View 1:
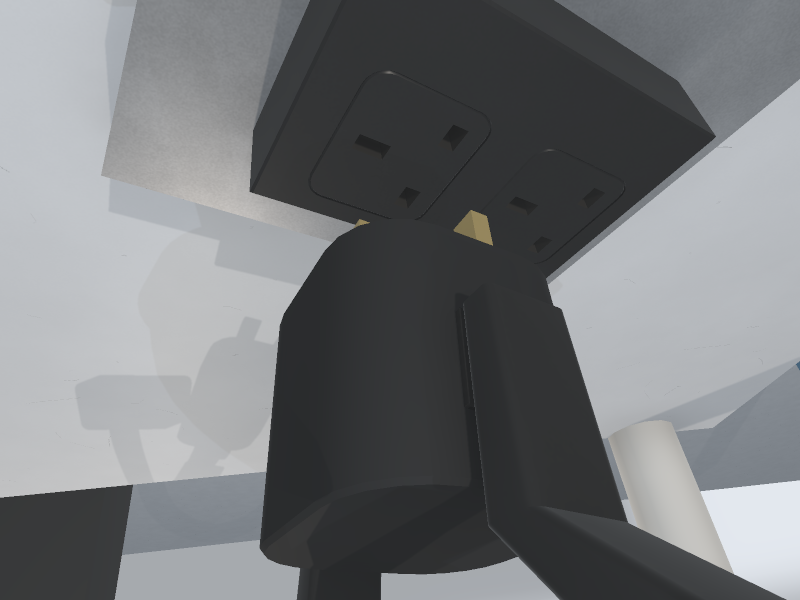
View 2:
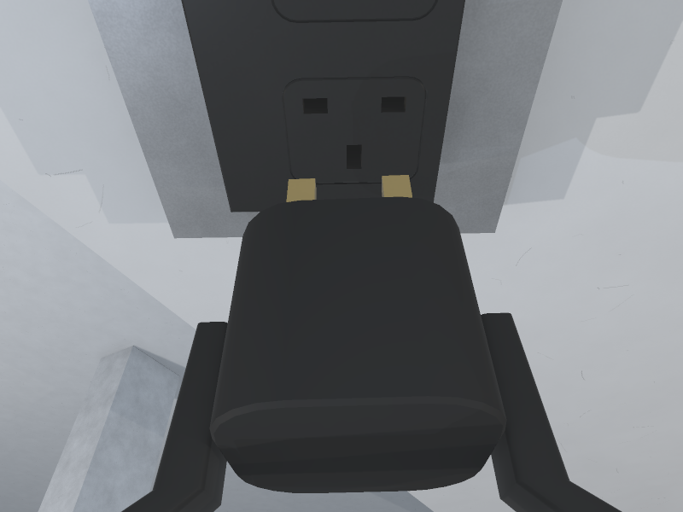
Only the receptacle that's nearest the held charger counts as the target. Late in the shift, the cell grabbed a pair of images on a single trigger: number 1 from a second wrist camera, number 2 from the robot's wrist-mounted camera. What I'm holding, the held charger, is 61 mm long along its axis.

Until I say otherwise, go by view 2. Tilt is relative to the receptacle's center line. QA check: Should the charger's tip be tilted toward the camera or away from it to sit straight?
The tip should be tilted 4° away from the camera.

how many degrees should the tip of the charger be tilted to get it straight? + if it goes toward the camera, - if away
-4°

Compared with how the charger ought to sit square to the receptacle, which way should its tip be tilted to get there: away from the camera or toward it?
Away from the camera

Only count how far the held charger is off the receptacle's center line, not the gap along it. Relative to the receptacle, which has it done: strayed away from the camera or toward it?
away

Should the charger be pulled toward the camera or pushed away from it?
pulled

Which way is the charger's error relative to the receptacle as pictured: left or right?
Left
